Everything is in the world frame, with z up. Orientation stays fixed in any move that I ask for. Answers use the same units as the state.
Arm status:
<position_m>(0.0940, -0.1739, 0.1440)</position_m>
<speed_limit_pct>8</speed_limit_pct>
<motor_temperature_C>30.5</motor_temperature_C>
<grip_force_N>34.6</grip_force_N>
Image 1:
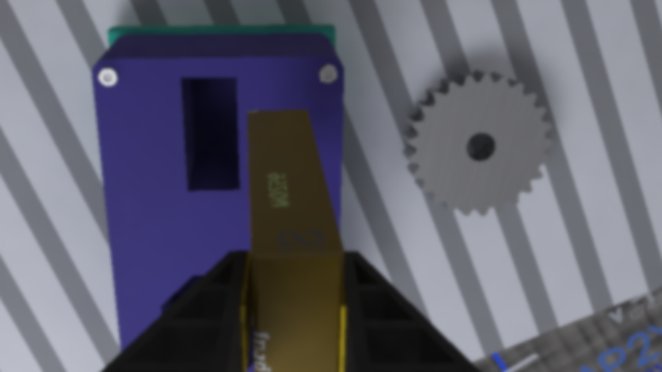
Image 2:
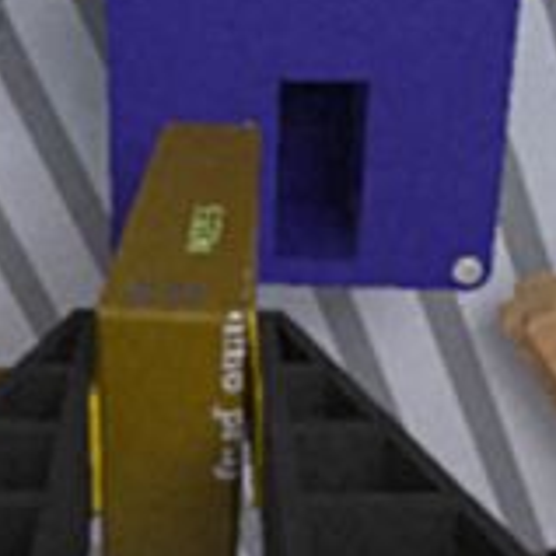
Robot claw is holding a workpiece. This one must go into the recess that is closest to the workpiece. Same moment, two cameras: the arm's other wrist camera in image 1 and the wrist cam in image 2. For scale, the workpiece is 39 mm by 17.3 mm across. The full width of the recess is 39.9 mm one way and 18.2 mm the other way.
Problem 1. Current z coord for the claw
0.1440
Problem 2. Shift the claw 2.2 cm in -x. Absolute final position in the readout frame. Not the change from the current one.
(0.0720, -0.1739, 0.1440)
